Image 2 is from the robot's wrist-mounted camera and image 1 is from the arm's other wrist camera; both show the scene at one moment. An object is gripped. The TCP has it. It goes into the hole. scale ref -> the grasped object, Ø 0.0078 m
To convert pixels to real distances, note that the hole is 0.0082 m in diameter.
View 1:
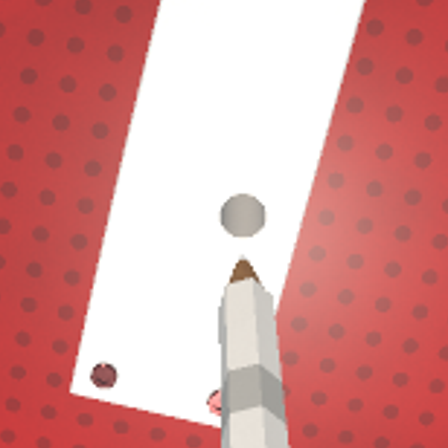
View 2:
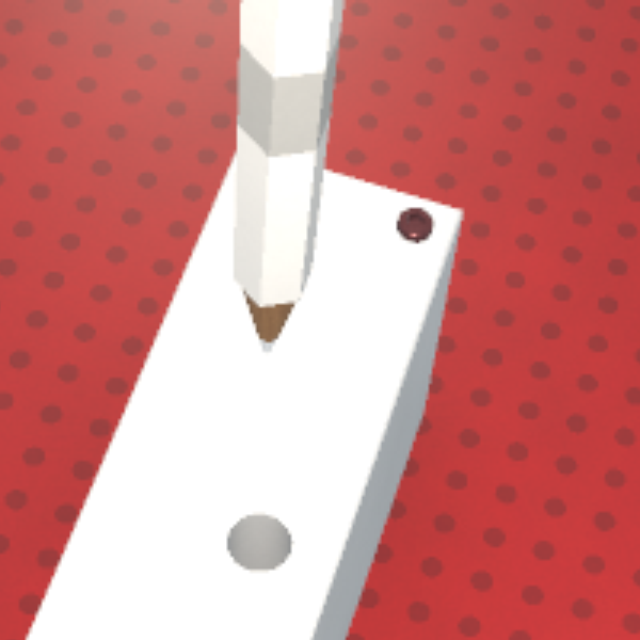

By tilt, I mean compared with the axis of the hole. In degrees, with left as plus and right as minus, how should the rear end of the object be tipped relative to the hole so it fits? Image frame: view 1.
+2°
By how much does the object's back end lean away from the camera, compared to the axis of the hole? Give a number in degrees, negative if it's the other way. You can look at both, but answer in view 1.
6
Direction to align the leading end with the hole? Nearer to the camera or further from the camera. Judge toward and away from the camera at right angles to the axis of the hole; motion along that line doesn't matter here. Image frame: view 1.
further
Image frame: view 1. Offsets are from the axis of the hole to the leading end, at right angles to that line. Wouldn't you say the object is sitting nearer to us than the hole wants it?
Yes
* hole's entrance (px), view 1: [242, 216]
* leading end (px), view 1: [242, 255]
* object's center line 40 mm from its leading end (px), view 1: [251, 401]
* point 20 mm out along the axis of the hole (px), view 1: [242, 255]
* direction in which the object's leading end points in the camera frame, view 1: [-0.08, -0.44, 0.90]
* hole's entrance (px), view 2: [259, 542]
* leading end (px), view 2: [266, 349]
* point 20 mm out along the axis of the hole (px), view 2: [260, 457]
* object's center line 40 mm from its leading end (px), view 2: [285, 96]
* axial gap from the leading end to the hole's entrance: 34 mm
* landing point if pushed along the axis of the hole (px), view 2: [263, 509]
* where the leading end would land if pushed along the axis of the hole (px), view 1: [244, 189]
